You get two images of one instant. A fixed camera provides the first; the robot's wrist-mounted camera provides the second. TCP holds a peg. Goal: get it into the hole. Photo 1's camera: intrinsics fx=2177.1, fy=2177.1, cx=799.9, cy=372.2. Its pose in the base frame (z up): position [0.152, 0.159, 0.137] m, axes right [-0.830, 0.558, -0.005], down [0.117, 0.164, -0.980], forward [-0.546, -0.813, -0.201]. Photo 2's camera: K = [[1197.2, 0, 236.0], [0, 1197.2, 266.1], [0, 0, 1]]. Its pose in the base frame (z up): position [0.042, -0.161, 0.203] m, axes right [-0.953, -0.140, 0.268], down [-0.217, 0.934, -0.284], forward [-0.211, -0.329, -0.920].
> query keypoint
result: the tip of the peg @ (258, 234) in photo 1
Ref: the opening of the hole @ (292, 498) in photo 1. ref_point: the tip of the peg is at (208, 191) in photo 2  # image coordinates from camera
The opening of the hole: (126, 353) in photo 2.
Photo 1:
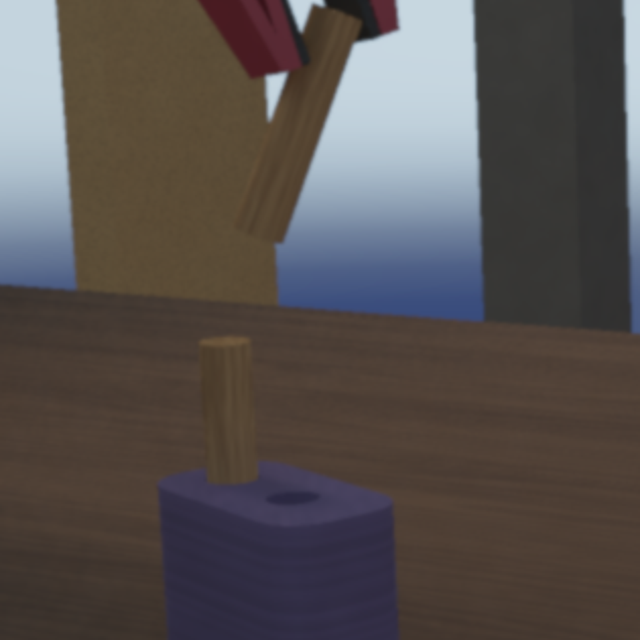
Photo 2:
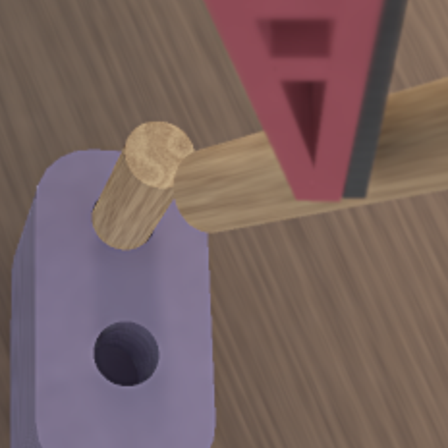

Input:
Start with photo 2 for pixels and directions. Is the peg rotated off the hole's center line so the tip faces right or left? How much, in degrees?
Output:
Left, 19.6°

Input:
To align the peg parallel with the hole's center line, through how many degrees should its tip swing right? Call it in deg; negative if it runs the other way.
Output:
19.6

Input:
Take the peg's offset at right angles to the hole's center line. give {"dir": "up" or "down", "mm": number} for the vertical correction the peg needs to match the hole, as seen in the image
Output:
{"dir": "down", "mm": 7.9}

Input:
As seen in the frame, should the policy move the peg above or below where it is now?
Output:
Below

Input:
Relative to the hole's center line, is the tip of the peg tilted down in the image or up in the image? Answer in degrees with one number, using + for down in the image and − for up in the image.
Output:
-9.4
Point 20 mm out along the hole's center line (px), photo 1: (286, 388)
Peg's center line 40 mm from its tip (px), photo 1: (334, 20)
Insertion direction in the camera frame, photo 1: [0.01, 0.98, 0.20]
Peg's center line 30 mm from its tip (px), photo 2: (395, 146)
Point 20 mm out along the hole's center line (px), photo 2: (155, 319)
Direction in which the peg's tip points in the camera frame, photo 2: [-0.57, 0.08, 0.82]
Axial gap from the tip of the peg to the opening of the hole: 46.4 mm
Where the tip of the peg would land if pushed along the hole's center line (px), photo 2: (129, 300)
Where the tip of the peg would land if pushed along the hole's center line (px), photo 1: (272, 489)

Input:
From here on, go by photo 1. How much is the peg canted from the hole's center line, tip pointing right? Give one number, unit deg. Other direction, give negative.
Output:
-21.9

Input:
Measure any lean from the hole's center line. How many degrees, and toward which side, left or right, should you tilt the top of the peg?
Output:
21.9 degrees, left
